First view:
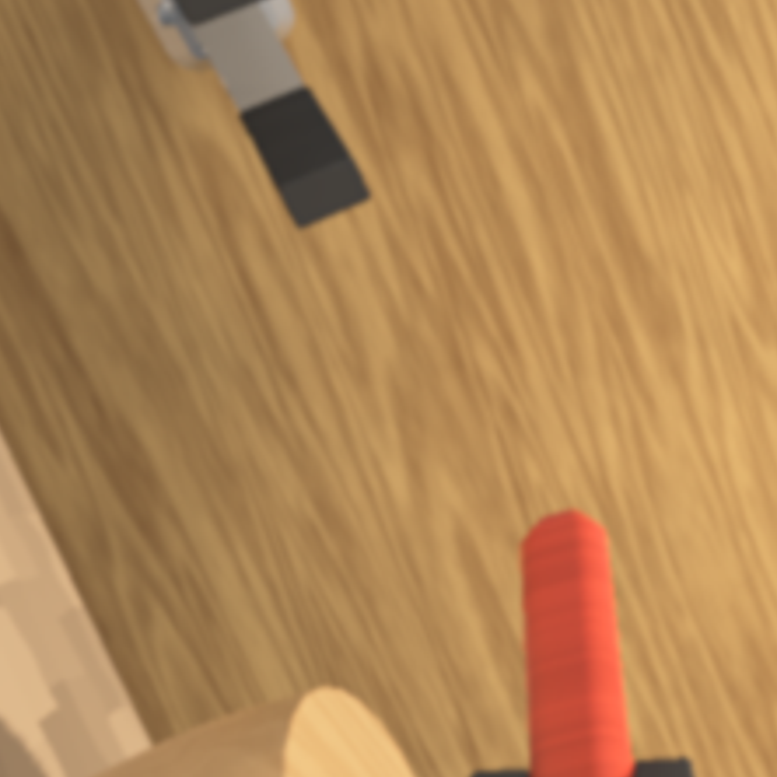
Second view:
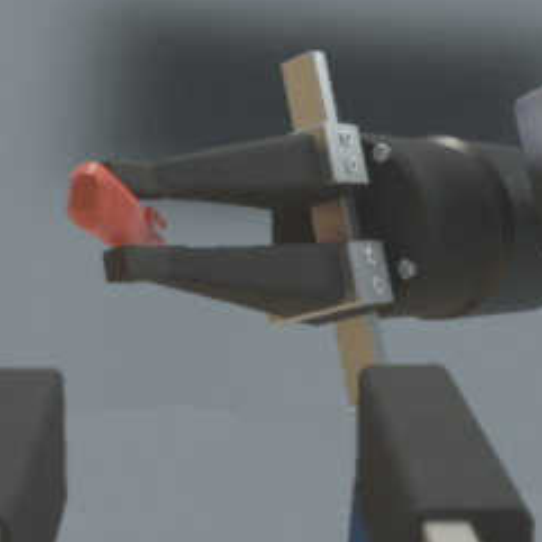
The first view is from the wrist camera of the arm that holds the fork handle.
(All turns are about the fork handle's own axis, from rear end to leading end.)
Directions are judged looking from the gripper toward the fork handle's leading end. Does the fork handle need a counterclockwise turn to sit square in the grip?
No

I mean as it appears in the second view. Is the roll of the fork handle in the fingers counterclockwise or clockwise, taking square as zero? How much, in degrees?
Clockwise, 16.2°

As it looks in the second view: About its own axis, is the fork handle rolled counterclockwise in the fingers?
No

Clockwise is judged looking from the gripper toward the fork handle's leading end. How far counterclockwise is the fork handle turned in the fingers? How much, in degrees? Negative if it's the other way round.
16.2
